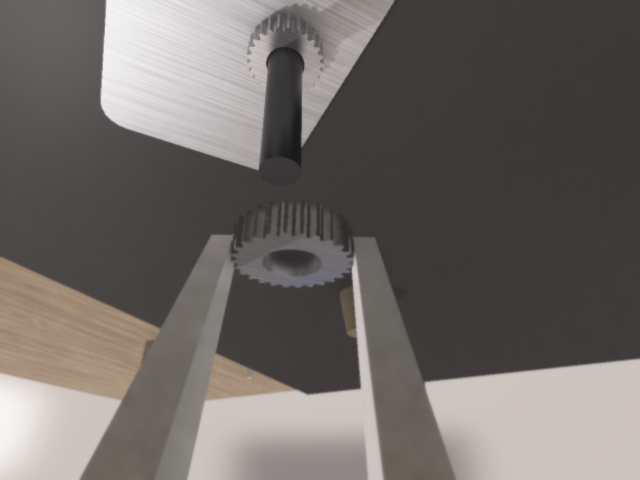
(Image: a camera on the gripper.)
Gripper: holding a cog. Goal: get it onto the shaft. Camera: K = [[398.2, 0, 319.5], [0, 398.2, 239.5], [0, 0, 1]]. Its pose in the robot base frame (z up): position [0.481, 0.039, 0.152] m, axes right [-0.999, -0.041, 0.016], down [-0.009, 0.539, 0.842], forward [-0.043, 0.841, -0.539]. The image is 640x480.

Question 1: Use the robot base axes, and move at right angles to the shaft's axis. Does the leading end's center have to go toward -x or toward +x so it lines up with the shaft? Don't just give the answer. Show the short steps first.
Move to the right ≈ -4.3 mm, along [-1.00, 0.05, 0.00]
Move away from the viewer ≈ 9.5 mm, along [0.05, 1.00, 0.00]
x: -4.3 × -1.0 + 9.5 × 0.05 = 4.8 mm
Answer: +x
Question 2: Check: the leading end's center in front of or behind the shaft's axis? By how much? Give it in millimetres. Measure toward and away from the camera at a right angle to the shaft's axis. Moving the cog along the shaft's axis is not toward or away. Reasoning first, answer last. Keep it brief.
Leading end at (293, 233), shaft at (280, 172)
Gap along the axis ≈ 28.2 mm
Pushed straight on, it lands at (295, 150)
Its miss has a component of 22.9 px toward the viewer
Scale that way ≈ 2.42 px/mm
Offset = 22.9 / 2.42 = 9.5 mm
Answer: in front, 9.5 mm
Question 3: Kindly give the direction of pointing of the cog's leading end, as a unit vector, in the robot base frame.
[-0.02, -0.05, -1.00]
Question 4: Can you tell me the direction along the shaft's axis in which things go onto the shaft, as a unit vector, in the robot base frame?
[0.00, 0.00, -1.00]
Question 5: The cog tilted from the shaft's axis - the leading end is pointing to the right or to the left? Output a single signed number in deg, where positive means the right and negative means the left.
1
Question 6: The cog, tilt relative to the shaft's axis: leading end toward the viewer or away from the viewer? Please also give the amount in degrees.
toward, 3°
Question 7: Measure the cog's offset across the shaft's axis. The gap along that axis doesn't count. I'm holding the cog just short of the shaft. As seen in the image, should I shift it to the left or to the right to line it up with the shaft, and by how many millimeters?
To the left, 4.3 mm
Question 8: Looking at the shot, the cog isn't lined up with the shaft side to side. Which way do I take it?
Left
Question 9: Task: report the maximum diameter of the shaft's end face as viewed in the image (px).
43 px
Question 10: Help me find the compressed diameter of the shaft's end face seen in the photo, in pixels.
29 px
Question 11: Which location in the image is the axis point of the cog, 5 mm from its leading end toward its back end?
(293, 251)
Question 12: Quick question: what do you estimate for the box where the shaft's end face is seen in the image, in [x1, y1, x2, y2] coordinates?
[258, 157, 301, 185]
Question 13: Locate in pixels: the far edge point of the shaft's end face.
(279, 185)
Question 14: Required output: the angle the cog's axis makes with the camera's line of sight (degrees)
60°
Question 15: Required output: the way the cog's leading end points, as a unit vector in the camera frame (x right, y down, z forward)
[0.01, -0.87, 0.49]
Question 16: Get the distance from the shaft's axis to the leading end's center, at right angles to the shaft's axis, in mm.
10.4 mm
